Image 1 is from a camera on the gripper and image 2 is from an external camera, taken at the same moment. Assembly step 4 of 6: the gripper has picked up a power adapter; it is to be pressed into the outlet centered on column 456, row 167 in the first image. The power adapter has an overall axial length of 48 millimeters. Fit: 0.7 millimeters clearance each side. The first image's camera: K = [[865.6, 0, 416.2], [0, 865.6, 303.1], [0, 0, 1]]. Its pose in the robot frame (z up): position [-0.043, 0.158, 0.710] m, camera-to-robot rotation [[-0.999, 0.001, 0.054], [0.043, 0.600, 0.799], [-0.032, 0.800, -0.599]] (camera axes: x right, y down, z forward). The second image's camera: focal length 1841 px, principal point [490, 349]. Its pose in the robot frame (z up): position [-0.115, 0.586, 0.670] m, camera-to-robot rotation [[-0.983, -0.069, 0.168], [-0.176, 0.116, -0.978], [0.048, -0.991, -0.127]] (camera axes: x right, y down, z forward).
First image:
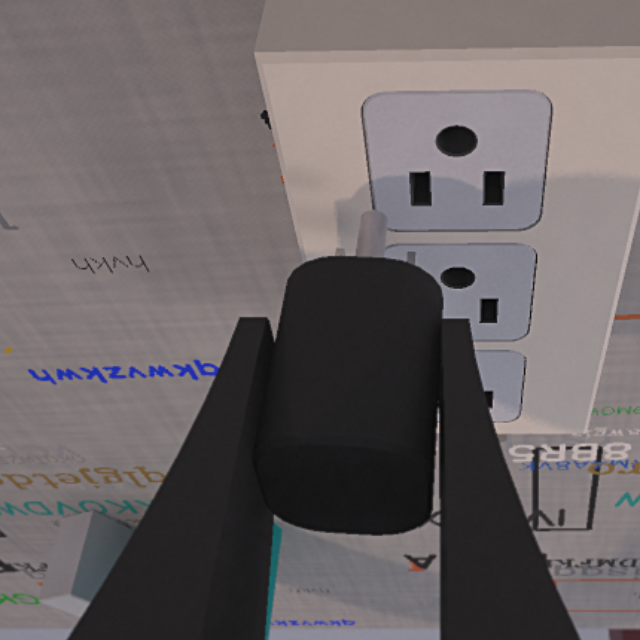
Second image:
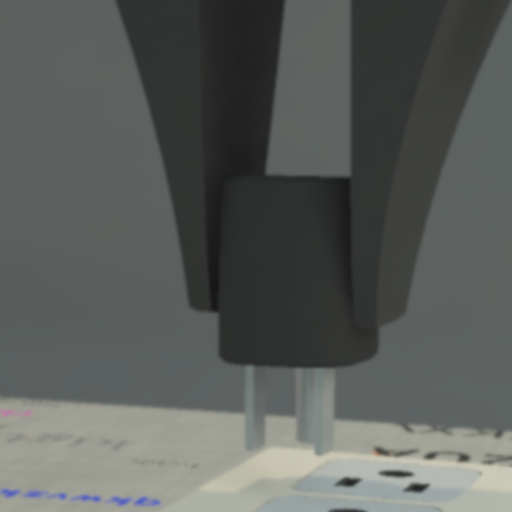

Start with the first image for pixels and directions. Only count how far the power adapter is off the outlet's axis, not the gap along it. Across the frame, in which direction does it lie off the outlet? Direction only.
left

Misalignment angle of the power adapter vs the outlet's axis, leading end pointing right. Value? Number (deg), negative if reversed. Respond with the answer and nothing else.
2

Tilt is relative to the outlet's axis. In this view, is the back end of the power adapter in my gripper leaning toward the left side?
Yes

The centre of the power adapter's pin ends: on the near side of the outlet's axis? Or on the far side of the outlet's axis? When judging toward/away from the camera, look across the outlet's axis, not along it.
far side

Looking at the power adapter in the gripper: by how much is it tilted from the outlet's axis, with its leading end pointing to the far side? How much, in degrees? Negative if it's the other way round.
1

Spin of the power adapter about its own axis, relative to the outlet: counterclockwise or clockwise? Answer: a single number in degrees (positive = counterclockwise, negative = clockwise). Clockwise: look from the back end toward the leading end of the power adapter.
-2
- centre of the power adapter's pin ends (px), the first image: [375, 241]
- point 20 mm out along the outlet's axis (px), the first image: [456, 258]
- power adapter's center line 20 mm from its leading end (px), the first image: [364, 332]
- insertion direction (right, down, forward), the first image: [0.03, -0.80, 0.60]
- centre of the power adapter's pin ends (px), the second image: [298, 447]
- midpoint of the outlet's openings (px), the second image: [389, 479]
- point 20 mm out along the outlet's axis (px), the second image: [393, 371]
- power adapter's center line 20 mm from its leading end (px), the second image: [300, 336]
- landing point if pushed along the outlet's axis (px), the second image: [297, 484]
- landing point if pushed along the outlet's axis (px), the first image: [378, 212]

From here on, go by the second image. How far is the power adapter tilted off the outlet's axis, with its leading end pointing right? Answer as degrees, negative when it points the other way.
1

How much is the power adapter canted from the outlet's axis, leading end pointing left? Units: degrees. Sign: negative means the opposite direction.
-1

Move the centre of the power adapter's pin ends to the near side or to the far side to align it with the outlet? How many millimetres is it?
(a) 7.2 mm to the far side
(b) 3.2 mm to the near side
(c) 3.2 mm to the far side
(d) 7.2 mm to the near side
a

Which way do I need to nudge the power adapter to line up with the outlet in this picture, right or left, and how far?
Right, 16.6 mm

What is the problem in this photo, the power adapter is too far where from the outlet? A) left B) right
A
